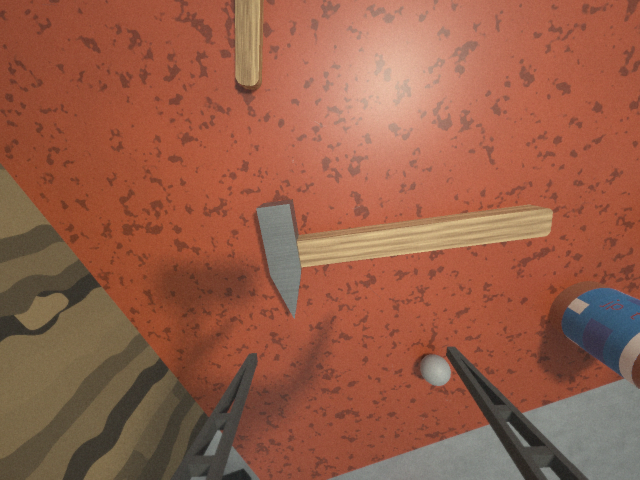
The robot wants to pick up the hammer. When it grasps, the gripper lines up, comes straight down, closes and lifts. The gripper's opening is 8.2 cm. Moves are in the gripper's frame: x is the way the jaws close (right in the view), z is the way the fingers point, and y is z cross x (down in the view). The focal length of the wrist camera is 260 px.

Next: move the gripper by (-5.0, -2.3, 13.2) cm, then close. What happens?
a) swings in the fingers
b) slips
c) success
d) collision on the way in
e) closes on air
c

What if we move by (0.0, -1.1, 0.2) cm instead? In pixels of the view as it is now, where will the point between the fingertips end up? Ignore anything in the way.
(350, 328)

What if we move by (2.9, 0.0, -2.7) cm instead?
(448, 408)
